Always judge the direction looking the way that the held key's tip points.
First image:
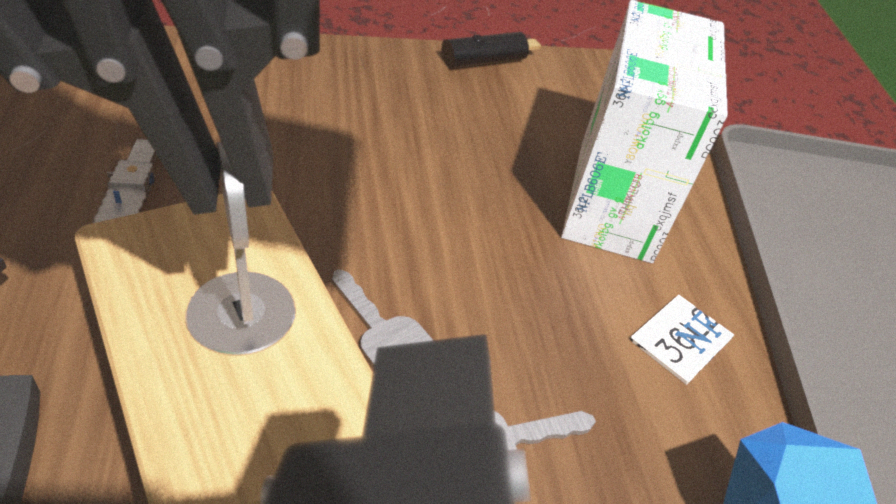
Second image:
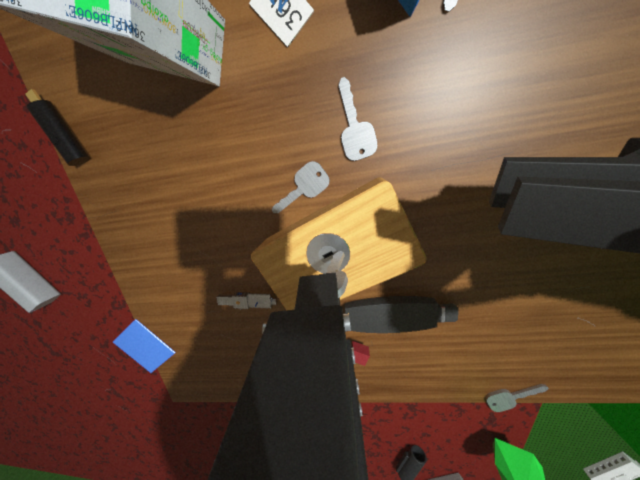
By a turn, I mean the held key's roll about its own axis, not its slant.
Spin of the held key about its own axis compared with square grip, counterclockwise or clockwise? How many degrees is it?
Counterclockwise, 14°
